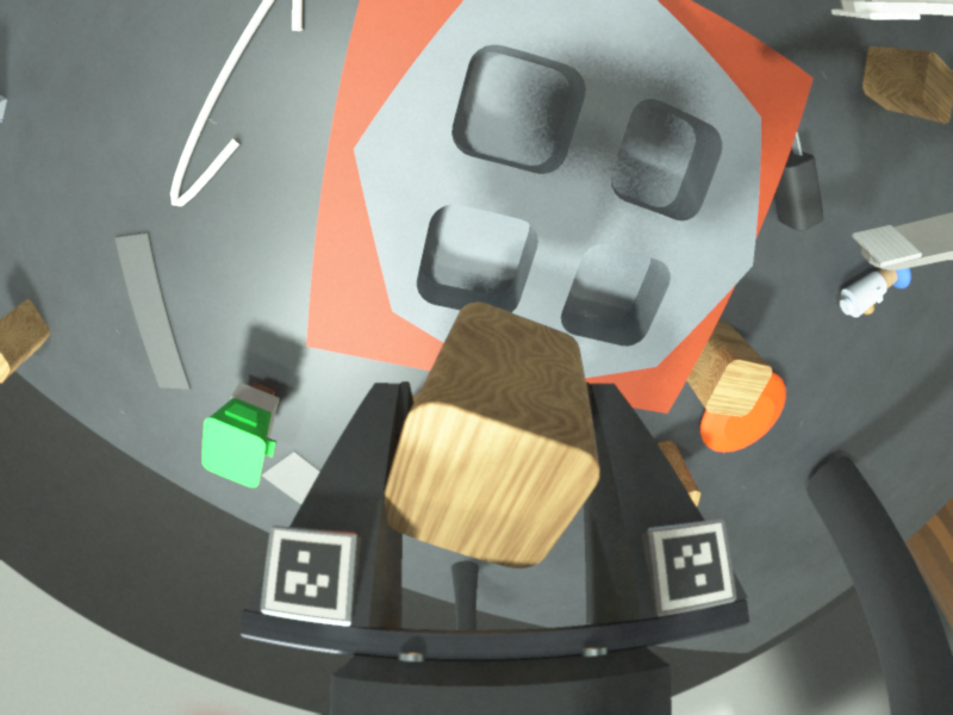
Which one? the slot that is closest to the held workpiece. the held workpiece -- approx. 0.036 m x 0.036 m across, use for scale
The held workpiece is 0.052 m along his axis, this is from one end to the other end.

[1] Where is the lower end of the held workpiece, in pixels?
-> [504, 372]
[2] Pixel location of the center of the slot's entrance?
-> [476, 263]
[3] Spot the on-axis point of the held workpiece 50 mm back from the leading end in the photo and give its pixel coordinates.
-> [483, 493]
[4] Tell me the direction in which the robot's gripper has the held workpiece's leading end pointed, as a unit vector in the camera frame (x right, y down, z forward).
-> [0.13, -0.43, 0.89]
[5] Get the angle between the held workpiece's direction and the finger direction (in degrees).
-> 30°
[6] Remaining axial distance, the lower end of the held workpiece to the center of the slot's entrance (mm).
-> 57 mm
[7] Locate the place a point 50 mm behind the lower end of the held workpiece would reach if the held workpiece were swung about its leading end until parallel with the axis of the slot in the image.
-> [526, 513]
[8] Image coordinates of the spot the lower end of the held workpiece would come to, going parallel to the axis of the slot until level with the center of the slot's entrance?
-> [490, 292]
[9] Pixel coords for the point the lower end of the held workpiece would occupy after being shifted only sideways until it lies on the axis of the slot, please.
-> [484, 336]
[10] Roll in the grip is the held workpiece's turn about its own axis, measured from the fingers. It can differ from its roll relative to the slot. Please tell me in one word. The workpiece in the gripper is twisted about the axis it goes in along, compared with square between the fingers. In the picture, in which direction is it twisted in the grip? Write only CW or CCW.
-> CW
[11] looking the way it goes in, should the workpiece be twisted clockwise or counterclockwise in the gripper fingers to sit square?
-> counterclockwise
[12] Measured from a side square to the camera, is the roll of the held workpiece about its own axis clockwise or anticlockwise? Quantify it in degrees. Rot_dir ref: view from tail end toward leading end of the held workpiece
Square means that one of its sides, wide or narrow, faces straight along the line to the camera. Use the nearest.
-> Clockwise, 12°
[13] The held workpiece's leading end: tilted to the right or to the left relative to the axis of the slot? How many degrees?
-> Right, 9°
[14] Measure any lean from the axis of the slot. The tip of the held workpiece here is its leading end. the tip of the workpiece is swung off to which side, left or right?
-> right
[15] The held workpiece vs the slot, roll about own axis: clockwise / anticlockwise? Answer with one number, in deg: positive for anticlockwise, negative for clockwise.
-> -4
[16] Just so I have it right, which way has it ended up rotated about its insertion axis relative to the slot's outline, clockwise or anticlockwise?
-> Clockwise
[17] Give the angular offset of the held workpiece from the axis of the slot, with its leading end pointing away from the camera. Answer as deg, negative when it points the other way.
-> +8
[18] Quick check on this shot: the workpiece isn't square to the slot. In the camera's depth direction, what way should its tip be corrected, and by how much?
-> Toward the camera, 8°
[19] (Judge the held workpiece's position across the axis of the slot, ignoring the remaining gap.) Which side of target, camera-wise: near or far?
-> Far.
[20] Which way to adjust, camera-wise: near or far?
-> Near.
